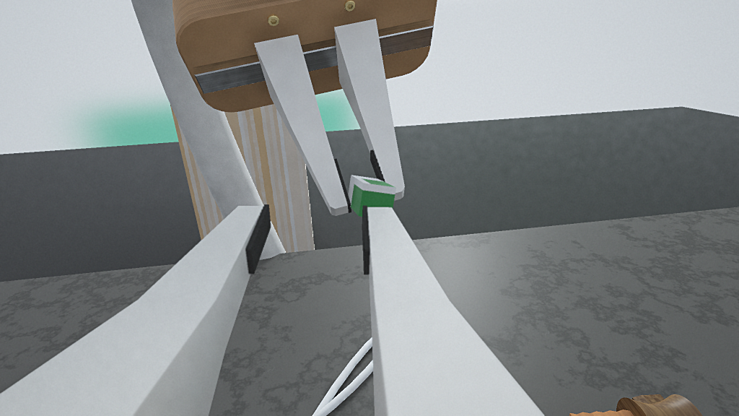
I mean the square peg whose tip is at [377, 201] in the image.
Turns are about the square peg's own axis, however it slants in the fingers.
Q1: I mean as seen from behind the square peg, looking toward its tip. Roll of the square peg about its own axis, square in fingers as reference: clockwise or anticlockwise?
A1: Anticlockwise
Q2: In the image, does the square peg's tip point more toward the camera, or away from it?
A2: Toward
